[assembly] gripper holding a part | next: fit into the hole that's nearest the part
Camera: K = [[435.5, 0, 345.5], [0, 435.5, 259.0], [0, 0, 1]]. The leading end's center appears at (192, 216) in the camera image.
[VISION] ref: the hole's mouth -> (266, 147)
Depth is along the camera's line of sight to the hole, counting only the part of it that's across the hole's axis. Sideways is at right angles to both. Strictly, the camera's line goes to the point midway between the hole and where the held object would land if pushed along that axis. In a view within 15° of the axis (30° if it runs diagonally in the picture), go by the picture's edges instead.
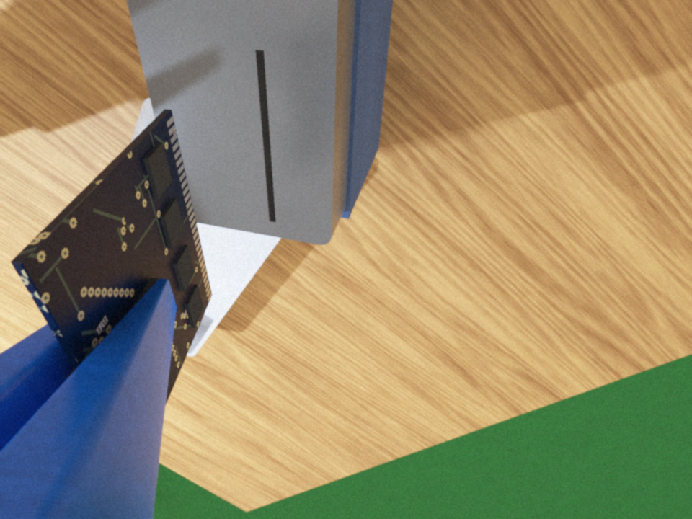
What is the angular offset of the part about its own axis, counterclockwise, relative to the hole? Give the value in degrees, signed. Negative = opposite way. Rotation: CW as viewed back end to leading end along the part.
0

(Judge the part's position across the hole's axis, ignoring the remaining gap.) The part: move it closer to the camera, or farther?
Closer

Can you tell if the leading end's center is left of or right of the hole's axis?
left

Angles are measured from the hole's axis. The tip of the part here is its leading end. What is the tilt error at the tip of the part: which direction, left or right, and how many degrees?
Left, 8°

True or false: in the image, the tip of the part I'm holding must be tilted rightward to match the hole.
True
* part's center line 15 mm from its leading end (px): (172, 251)
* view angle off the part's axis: 41 degrees
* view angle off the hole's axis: 33 degrees
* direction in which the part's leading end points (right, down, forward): [0.06, -0.64, 0.76]
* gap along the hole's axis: 40 mm
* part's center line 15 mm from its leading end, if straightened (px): (162, 249)
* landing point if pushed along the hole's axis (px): (251, 154)
